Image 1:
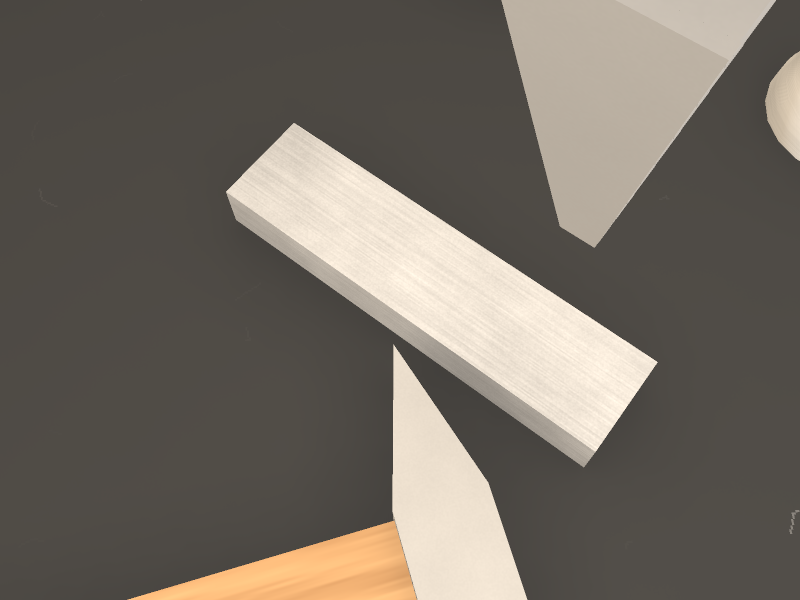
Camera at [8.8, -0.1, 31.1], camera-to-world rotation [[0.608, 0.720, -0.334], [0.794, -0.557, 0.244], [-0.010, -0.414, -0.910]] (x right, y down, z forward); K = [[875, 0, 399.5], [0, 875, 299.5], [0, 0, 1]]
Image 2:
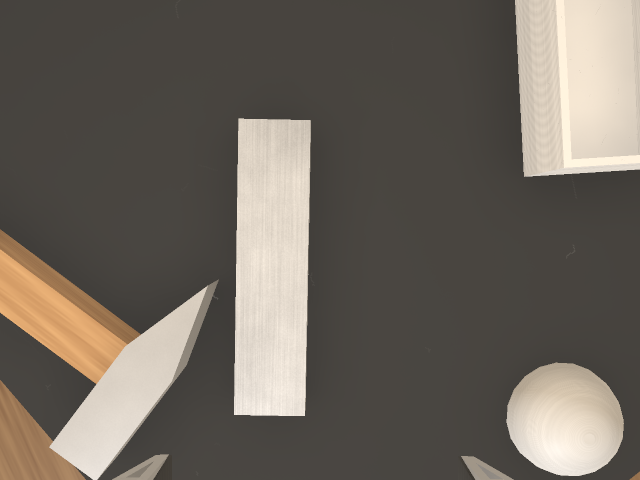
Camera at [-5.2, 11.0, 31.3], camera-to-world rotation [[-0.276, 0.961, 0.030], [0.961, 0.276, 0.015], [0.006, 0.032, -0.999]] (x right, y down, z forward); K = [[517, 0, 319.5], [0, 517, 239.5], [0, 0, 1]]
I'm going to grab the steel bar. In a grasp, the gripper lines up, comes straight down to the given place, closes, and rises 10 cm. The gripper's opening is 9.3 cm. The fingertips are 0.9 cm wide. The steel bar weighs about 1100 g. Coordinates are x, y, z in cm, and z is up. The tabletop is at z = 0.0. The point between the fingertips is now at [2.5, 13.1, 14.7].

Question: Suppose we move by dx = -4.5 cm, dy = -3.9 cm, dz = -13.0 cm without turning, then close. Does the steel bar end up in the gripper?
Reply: Yes
